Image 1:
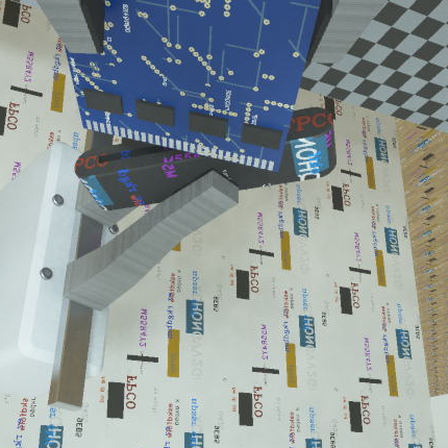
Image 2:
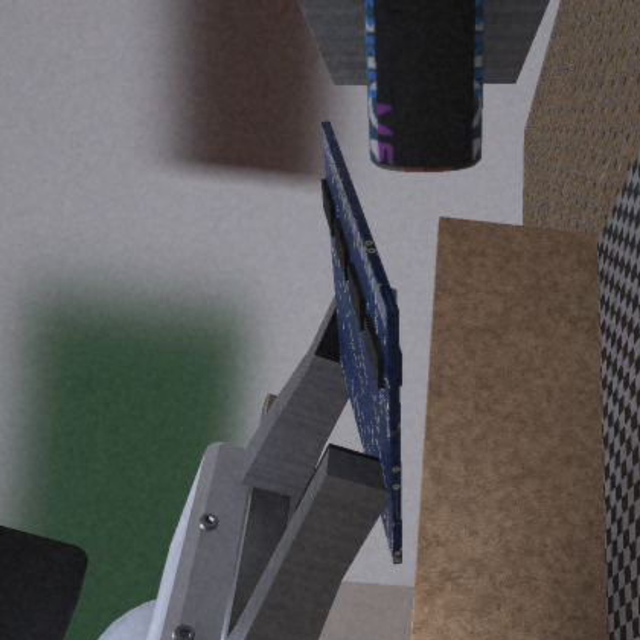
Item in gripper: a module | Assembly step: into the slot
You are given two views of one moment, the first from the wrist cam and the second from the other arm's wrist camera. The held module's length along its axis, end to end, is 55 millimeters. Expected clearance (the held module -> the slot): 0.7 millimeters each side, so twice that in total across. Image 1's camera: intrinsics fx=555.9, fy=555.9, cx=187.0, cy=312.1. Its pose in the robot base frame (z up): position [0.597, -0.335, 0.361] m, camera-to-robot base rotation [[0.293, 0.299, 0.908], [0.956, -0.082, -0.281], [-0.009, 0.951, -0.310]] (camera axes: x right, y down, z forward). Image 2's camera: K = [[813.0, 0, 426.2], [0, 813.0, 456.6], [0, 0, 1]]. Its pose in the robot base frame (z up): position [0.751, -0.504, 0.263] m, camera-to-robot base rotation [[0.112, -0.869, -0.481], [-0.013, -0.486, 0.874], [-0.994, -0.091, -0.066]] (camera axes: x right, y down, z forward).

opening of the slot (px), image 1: (184, 143)
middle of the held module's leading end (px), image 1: (179, 148)
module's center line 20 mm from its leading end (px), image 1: (179, 93)
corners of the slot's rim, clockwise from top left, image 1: (98, 155), (278, 122), (279, 130), (98, 163)
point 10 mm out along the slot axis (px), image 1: (174, 120)
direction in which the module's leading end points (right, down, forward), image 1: [-0.01, 0.40, 0.92]
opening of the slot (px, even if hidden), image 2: (429, 125)
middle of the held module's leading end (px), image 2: (354, 200)
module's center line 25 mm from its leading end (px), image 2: (361, 332)
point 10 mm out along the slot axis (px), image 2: (429, 197)
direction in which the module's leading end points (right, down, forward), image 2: [0.01, -0.69, -0.73]
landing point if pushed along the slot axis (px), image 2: (350, 124)
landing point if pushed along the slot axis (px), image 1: (190, 172)
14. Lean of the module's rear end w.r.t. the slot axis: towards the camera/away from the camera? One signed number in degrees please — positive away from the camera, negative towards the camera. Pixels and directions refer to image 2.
17
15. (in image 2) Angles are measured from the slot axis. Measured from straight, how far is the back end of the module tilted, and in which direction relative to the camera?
17°, away from the camera
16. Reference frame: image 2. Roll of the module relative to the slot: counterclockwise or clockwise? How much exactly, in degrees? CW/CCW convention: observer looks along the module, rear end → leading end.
14 degrees clockwise
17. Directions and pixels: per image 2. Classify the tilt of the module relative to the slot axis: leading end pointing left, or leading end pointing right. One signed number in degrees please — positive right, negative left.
1
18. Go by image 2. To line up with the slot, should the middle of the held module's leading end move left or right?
right
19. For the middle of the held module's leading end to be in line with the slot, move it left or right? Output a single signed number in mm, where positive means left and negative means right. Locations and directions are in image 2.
-11.3
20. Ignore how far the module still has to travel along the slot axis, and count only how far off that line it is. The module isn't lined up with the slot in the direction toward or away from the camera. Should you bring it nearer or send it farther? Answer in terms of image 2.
Nearer
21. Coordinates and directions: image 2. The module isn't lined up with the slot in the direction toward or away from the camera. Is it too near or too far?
Too far
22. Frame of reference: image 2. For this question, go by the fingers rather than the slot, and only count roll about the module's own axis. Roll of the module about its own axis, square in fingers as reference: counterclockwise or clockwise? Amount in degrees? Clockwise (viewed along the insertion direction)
13 degrees clockwise
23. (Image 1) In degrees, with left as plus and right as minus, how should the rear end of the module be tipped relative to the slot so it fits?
+16°
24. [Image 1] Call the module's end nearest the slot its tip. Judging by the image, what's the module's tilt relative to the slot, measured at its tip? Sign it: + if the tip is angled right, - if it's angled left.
-16°
